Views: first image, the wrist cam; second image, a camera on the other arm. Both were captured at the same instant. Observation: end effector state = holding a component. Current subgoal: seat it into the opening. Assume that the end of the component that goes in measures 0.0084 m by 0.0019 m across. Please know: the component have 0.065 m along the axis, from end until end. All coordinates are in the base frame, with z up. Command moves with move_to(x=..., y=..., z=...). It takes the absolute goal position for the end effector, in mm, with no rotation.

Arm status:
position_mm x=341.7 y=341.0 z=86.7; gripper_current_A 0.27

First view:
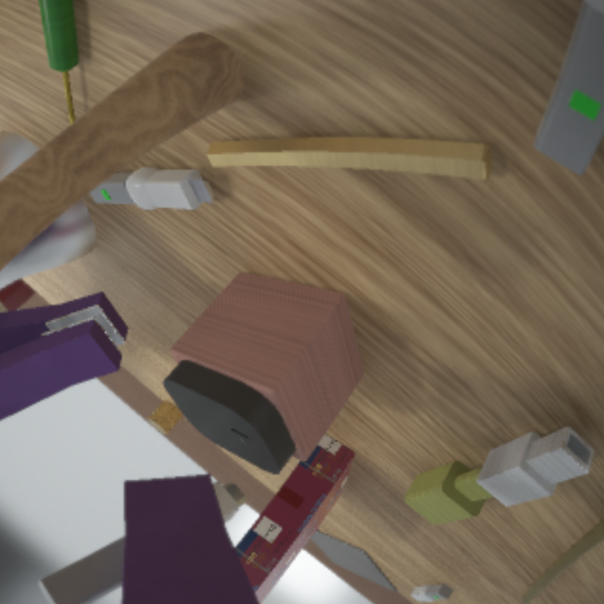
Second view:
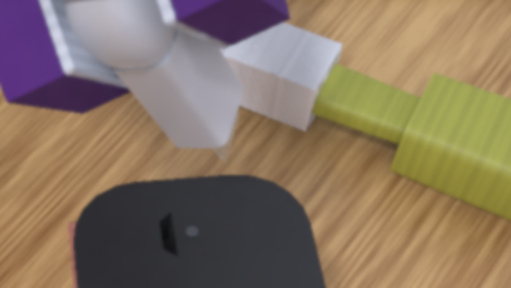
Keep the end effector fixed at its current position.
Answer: move_to(x=341.7, y=341.0, z=86.7)
